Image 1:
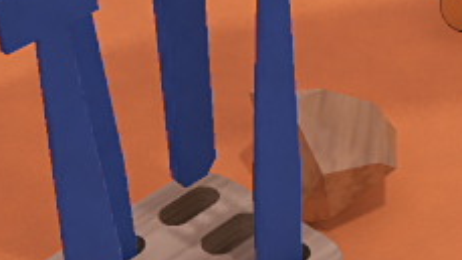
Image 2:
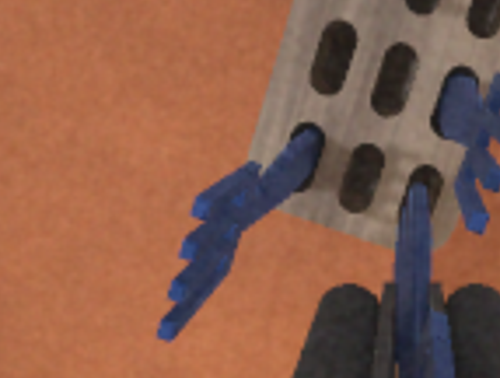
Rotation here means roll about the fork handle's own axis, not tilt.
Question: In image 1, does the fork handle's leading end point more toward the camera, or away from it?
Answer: Away

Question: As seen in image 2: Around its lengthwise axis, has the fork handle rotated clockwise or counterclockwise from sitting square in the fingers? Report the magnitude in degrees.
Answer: 20 degrees clockwise

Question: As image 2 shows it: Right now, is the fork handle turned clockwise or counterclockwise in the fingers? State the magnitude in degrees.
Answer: 20 degrees clockwise

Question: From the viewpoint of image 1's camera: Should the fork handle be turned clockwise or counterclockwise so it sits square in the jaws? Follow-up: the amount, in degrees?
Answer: 20 degrees counterclockwise
